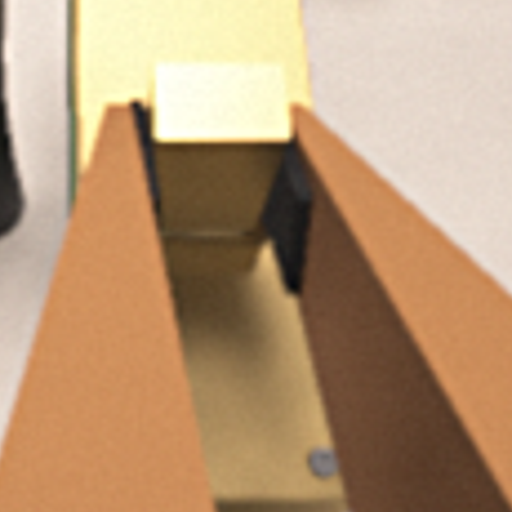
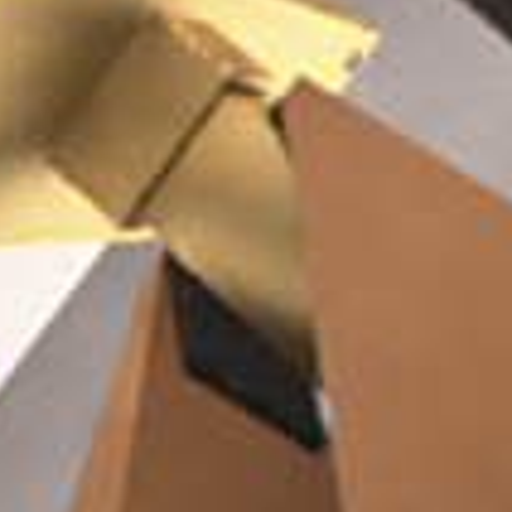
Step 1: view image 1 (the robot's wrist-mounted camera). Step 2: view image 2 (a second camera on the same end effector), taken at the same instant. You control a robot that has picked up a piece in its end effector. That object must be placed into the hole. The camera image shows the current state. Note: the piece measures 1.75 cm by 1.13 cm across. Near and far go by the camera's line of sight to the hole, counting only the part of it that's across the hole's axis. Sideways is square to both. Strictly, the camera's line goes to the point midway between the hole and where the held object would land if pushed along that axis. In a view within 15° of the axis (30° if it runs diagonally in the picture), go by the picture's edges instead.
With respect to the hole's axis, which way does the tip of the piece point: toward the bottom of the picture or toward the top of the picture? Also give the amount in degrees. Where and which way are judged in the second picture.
0 degrees

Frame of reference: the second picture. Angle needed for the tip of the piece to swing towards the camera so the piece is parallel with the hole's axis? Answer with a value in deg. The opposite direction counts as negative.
0

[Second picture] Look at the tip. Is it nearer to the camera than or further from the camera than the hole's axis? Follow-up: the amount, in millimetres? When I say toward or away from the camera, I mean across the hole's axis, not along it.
0 mm
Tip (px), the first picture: (194, 197)
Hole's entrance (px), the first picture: (192, 199)
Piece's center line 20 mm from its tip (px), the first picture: (210, 141)
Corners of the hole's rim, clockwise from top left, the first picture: (133, 164), (247, 164), (253, 234), (136, 234)
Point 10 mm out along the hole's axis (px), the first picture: (200, 172)
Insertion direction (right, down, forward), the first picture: [0.00, 0.48, 0.88]
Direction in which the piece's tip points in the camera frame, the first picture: [0.00, 0.48, 0.88]
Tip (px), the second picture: (202, 156)
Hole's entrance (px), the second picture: (202, 154)
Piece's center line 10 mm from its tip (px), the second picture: (267, 214)
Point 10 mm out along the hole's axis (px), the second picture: (267, 211)
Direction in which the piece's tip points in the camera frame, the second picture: [-0.68, -0.59, 0.45]
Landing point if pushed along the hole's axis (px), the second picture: (201, 156)
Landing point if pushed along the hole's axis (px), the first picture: (194, 198)
